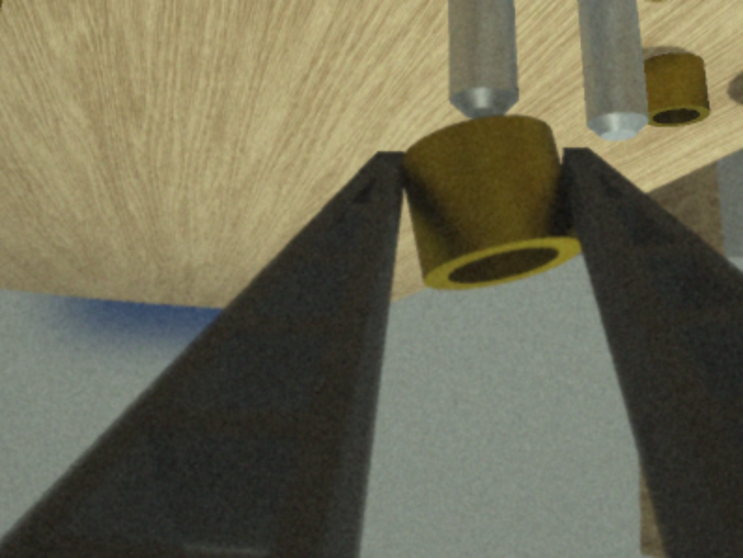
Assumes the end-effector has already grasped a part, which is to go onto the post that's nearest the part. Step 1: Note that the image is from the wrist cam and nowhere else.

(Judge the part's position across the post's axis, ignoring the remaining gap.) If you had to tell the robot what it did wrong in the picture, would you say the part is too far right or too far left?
I'd say it's too far left.
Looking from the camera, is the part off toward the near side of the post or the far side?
Far side
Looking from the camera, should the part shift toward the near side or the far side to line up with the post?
Near side
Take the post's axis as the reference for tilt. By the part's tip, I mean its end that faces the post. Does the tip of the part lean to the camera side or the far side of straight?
It leans to the far side, by 5°.
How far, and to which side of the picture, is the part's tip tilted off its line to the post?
11° to the left
